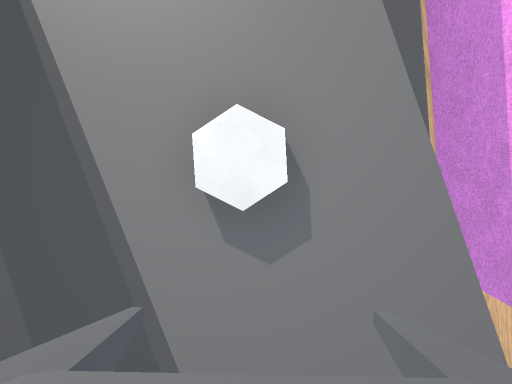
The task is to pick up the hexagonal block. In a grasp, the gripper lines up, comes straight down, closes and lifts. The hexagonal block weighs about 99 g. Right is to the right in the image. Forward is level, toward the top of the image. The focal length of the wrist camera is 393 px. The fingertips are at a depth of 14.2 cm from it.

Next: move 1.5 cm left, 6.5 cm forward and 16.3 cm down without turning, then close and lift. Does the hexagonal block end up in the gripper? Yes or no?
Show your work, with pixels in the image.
Open fingertips: (186, 150) and (294, 151)
Their height above the table: 1.4 cm
Way in: clear.
The fingers overlap it by 1.4 cm from their tips.
Width at the pads: 6.7 cm
Once gripped, the pads press on it about 5° from head-on.
Weight: about 99 g
Center of mass: (240, 158), 0.6 cm horizontally from the middle of where it's gripped
The pads can hold that.
Answer: Yes
